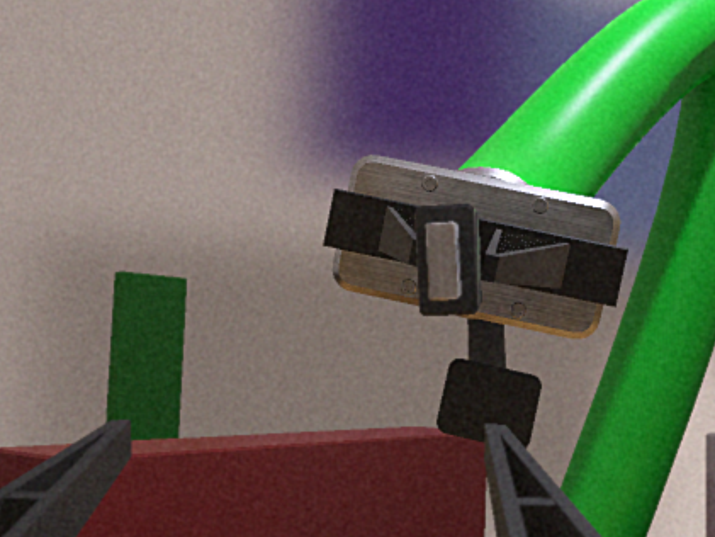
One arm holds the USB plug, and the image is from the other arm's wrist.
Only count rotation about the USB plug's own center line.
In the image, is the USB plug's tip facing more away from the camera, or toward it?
Toward
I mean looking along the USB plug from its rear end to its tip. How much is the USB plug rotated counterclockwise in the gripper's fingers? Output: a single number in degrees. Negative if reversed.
-14
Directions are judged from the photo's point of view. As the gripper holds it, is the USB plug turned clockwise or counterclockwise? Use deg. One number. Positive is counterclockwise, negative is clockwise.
14
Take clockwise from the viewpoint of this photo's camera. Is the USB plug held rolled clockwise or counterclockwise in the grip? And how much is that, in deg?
Counterclockwise, 14°
